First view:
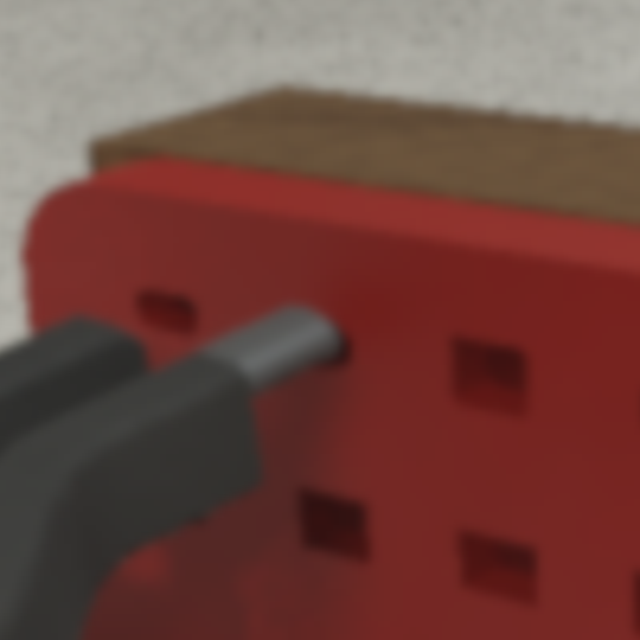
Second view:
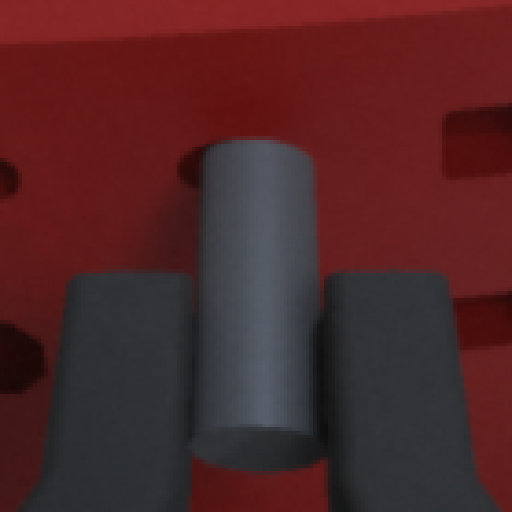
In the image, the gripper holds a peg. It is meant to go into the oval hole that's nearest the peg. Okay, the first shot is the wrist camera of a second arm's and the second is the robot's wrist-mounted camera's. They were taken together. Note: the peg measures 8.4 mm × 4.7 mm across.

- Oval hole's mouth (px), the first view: [319, 343]
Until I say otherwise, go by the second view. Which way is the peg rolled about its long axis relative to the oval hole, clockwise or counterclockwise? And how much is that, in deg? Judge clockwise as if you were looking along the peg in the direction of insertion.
9 degrees clockwise
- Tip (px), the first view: [309, 331]
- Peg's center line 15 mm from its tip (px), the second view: [258, 306]
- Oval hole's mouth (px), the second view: [232, 166]
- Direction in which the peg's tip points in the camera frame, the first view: [0.67, -0.45, 0.59]
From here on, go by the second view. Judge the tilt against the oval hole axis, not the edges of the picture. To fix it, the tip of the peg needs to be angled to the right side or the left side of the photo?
It needs to be angled to the left side.
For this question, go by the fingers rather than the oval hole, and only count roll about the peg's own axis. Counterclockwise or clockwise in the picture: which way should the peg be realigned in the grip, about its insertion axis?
counterclockwise
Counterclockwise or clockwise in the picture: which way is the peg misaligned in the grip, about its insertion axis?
clockwise
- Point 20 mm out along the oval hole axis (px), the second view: [249, 333]
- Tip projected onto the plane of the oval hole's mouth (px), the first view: [331, 322]
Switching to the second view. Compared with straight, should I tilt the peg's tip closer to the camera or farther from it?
Farther from the camera.
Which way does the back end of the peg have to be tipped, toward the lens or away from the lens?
Toward the lens
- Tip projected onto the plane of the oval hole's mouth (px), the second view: [254, 140]
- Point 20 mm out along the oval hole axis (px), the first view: [173, 401]
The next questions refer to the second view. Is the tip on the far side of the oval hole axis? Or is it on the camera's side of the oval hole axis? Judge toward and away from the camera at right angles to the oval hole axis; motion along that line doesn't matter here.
Camera's side
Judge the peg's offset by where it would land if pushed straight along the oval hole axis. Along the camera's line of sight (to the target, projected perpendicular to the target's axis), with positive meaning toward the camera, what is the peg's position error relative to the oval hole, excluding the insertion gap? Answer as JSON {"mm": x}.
{"mm": 2.2}
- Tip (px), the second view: [257, 163]
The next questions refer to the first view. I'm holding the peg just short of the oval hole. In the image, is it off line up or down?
up
